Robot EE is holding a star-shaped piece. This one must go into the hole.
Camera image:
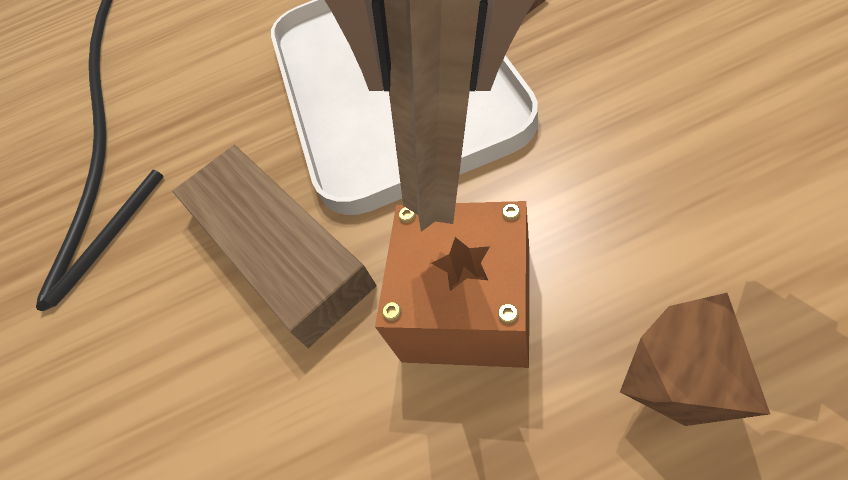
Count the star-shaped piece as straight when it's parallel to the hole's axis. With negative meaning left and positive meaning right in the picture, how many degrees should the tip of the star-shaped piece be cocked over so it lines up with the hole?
8°
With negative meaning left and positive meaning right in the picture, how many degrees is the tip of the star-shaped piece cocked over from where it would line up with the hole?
-8°
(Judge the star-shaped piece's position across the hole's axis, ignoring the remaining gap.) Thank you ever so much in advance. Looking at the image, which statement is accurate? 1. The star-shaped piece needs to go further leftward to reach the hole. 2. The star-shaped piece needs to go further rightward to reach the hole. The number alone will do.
2
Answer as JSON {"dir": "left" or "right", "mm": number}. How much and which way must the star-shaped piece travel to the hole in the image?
{"dir": "right", "mm": 4.6}
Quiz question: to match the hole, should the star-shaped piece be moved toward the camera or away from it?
Toward it
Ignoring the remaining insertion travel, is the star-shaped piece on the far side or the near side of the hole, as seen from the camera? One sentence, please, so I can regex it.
It is on the far side.
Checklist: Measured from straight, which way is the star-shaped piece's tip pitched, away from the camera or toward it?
The tip is pitched 16° away from the camera.
